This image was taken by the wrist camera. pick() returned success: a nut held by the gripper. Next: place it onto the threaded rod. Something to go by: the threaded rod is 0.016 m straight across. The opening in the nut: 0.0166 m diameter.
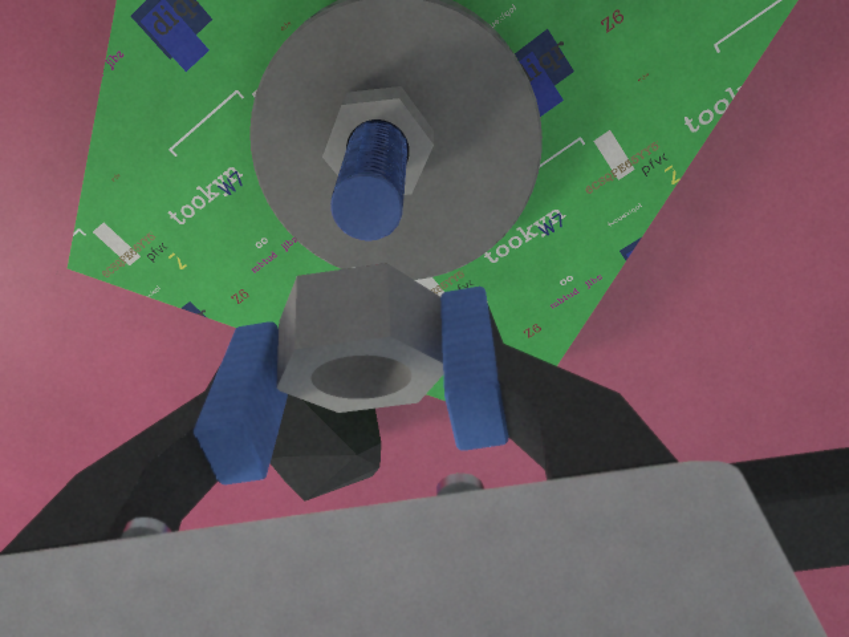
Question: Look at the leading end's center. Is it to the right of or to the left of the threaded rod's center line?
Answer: right
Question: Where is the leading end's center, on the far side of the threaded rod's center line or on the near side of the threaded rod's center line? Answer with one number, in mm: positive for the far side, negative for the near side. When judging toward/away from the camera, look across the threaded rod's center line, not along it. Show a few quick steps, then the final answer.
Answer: Leading end at (360, 308), threaded rod at (366, 208)
Gap along the axis ≈ 33.4 mm
Pushed straight on, it lands at (373, 230)
Its miss has a component of 19.9 px to the far side
Scale that way ≈ 4.28 px/mm
Offset = 19.9 / 4.28 = 4.6 mm
Final answer: 4.6
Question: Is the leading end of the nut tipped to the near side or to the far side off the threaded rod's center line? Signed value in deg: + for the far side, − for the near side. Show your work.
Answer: Leading end at (360, 308)
10 mm back along its center line: (361, 359)
If it were straight, that would be at (355, 339)
The difference has a component of 22.2 px to the far side
At about 4.98 px/mm, that's 22.2 / 4.98 = 4.5 mm
Its tail end leans asin(4.5 / 10) = 27° that way, so its leading end points to the near side
Final answer: -27
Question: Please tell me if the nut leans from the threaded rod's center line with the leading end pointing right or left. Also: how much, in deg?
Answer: 9° left
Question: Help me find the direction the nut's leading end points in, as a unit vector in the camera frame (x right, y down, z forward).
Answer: [-0.07, -0.86, 0.50]
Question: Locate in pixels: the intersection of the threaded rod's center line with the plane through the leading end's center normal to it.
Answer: (351, 283)
